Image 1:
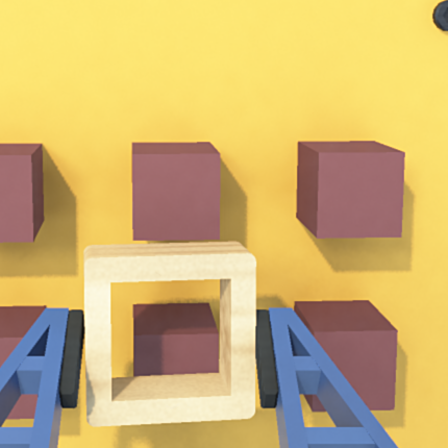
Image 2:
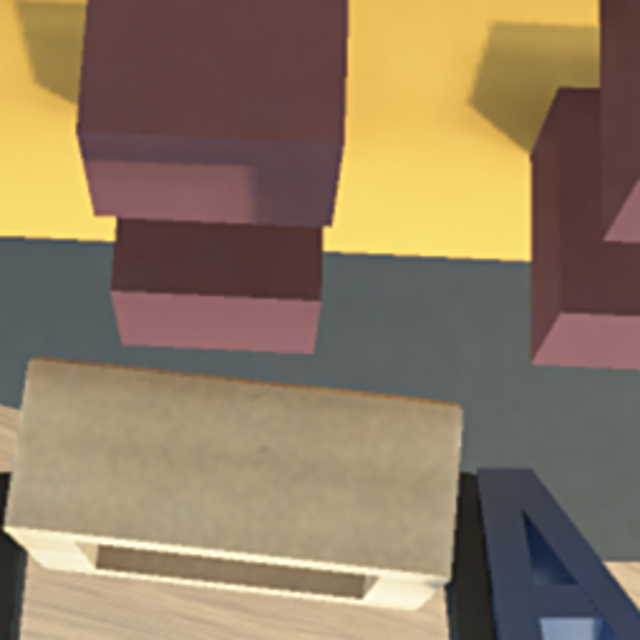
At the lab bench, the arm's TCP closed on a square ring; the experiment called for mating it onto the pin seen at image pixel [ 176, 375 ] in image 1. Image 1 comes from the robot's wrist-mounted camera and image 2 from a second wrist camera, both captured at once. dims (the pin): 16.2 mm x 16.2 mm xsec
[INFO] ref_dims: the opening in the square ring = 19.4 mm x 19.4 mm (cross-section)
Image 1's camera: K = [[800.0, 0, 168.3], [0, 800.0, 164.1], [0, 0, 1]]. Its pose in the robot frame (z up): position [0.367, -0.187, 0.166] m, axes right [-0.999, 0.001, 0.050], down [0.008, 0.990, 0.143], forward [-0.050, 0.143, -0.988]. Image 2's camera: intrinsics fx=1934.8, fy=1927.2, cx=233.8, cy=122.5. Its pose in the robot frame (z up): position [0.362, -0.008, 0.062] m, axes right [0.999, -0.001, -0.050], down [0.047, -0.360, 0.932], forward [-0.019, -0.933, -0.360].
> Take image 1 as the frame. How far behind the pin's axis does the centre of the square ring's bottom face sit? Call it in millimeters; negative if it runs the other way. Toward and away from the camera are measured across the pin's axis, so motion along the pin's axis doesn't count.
-15.1

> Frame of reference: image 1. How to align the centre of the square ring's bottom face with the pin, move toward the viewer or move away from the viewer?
Away

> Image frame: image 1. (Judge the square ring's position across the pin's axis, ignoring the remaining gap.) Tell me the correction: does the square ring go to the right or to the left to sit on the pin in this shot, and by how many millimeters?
To the right, 0.8 millimeters

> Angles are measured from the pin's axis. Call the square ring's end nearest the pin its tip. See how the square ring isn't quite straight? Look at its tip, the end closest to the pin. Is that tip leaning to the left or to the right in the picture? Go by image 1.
Left

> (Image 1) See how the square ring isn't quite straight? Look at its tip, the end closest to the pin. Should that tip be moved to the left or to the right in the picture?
Right

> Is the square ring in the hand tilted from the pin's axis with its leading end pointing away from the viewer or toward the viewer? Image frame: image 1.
Away
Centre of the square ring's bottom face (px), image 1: [164, 320]
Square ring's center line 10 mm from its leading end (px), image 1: [171, 338]
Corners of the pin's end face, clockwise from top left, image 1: [133, 335], [218, 333], [218, 414], [134, 416]
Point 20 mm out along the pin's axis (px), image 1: [183, 423]
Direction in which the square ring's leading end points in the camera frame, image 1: [-0.11, -0.09, 0.99]
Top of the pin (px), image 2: [211, 182]
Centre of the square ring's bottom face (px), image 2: [245, 415]
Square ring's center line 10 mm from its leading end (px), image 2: [228, 562]
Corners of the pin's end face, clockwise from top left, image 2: [75, 131], [344, 144], [332, 227], [94, 216]
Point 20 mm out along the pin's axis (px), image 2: [193, 495]
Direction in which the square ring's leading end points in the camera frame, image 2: [0.11, -0.94, 0.31]
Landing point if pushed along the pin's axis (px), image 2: [253, 253]
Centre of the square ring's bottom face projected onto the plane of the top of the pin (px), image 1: [161, 299]
